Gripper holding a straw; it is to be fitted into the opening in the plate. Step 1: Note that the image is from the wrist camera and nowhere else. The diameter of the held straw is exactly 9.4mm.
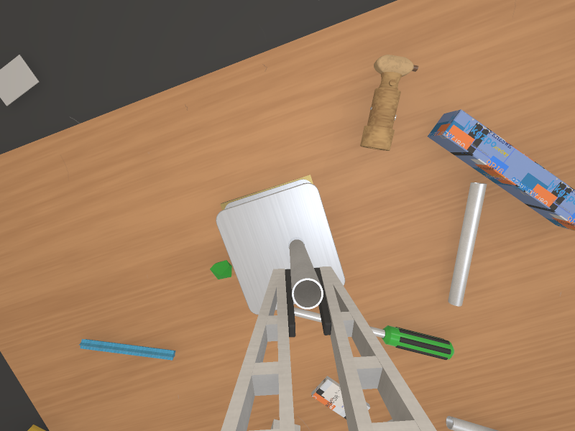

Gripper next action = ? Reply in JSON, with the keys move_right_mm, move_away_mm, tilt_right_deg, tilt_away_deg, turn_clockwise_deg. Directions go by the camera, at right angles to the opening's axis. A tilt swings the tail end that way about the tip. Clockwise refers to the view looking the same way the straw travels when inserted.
{"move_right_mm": 0.0, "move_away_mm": 0.0, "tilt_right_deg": 0, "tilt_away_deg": 9, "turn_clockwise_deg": 0}
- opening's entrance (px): (296, 244)
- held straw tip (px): (296, 247)
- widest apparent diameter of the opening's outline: 16 px
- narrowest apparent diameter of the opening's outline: 16 px
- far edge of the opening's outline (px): (298, 252)
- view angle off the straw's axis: 9 degrees
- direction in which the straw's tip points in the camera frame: [0.00, -0.04, 1.00]
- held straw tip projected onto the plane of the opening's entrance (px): (296, 244)
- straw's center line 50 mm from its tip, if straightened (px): (305, 281)
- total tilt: 9 degrees
